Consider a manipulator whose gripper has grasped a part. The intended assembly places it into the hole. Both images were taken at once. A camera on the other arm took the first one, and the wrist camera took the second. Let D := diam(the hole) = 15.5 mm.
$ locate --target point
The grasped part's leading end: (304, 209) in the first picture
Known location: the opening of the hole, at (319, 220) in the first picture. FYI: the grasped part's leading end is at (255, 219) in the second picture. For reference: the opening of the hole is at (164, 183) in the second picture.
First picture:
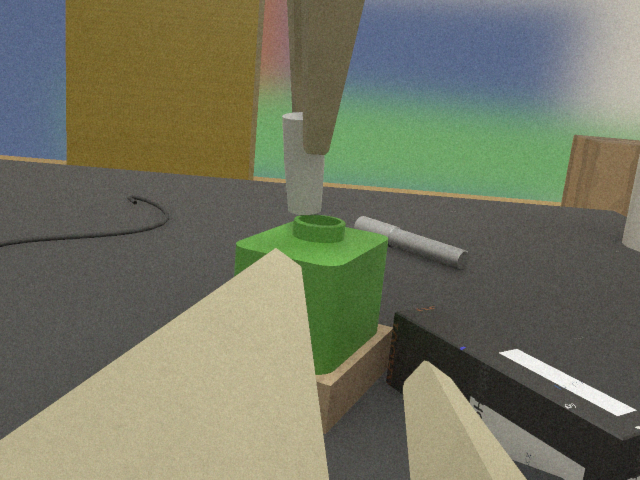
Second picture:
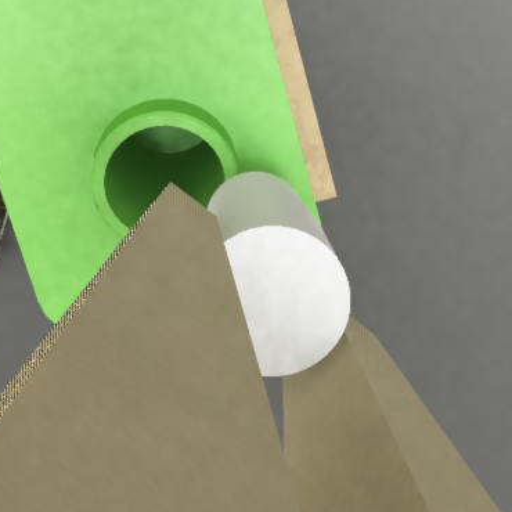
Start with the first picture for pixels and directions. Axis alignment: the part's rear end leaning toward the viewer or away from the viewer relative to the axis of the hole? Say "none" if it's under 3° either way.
toward
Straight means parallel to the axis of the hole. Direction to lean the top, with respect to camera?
Away from the camera.
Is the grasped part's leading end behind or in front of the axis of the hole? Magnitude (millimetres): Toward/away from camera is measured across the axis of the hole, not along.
behind, 10.9 mm
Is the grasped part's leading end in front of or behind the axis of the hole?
behind
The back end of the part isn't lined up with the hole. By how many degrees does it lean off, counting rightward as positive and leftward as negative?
-5°
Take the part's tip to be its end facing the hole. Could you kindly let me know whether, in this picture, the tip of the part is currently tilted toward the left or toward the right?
The tip is tilted toward the right.
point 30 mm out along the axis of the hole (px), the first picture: (327, 137)
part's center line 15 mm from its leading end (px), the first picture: (304, 171)
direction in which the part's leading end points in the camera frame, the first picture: [0.00, 0.93, 0.36]
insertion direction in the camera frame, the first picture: [-0.09, 0.96, 0.27]
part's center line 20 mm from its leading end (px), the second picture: (263, 260)
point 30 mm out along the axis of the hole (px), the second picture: (159, 279)
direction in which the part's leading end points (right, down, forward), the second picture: [0.01, -0.17, 0.98]
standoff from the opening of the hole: 1.0 mm
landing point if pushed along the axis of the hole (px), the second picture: (254, 216)
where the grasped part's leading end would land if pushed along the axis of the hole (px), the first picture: (304, 212)
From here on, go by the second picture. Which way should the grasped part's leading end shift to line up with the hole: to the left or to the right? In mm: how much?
left, 11.4 mm
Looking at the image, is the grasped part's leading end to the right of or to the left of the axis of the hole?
right
